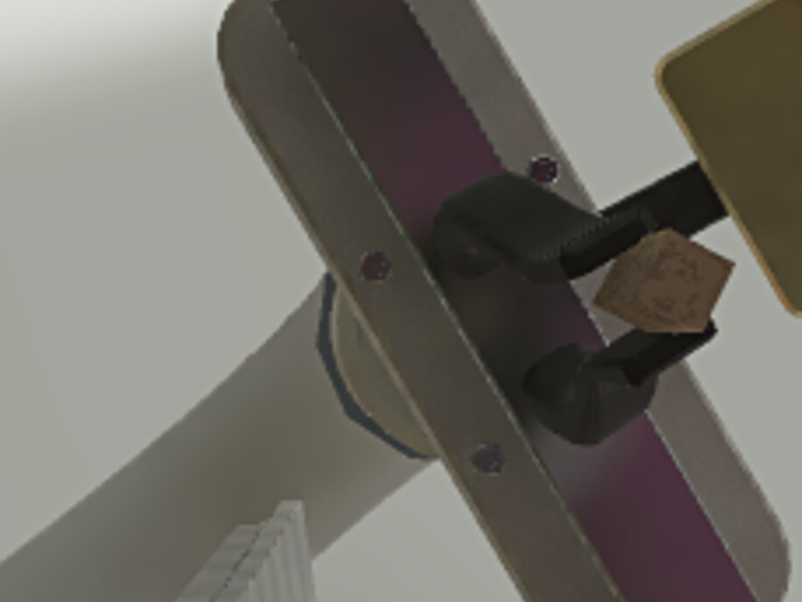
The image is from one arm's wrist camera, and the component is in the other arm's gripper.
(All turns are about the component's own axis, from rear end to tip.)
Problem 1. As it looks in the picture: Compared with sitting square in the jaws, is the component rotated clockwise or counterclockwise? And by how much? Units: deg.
counterclockwise, 32°
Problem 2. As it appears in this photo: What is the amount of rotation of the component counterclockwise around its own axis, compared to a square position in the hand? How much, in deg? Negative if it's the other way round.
32
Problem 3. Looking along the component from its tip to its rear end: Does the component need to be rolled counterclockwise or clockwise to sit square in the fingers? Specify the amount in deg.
clockwise, 32°
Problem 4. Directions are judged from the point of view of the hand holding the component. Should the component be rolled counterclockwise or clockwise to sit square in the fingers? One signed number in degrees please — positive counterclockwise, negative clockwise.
32
